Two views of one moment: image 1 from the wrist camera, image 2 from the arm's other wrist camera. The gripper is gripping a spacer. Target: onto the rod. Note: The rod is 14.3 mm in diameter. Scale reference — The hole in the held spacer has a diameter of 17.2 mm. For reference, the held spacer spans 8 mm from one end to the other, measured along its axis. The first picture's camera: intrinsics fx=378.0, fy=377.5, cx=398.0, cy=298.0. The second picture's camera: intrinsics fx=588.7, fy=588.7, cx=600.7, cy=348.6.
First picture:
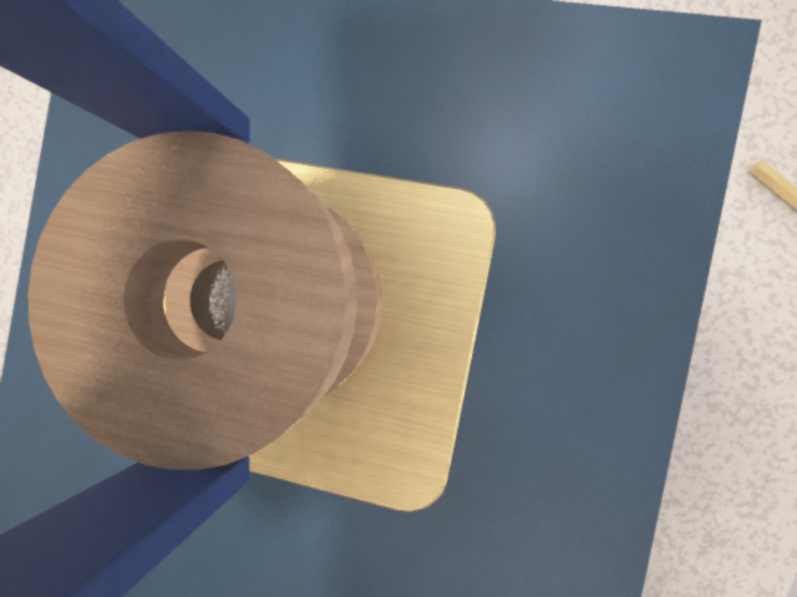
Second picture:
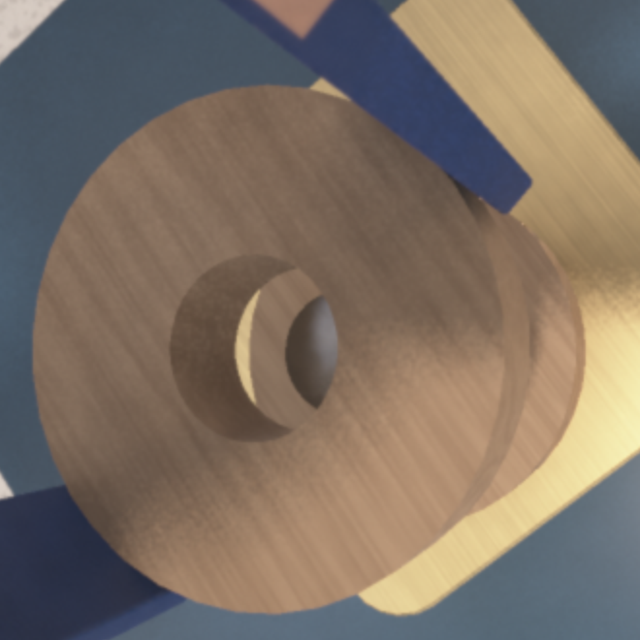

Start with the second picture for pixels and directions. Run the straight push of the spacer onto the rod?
Yes. It's lined up and straight, so guide it straight on.
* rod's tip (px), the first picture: (227,300)
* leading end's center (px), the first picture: (212,300)
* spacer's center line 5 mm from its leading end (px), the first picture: (192,299)
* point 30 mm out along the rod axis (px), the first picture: (51,300)
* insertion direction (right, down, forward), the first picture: [0.12, 0.01, 0.99]
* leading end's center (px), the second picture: (308,349)
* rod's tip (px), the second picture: (342,353)
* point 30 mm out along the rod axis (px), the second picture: (65,354)
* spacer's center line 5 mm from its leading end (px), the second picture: (274,348)
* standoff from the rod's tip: 5 mm
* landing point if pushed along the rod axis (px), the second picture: (338,349)
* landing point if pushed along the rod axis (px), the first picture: (230,300)
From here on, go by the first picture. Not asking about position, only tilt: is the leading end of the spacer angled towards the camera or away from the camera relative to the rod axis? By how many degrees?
1° away
